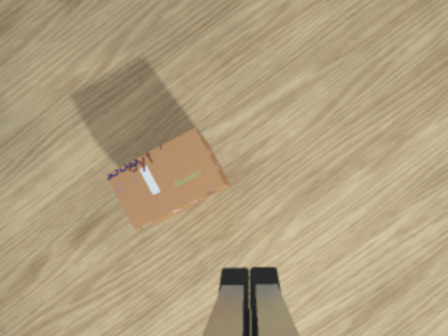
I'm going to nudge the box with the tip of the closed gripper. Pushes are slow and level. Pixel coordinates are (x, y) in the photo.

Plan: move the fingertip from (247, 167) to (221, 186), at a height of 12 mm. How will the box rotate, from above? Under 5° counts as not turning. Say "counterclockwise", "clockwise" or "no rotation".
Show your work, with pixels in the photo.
In the photo, it goes mostly left.
The center of mass is at (177, 181). Projected to the push's height, it's at (185, 181).
The push's line passes below the center of mass.
Pushing left, below the center of mass, turns it clockwise.
Answer: clockwise
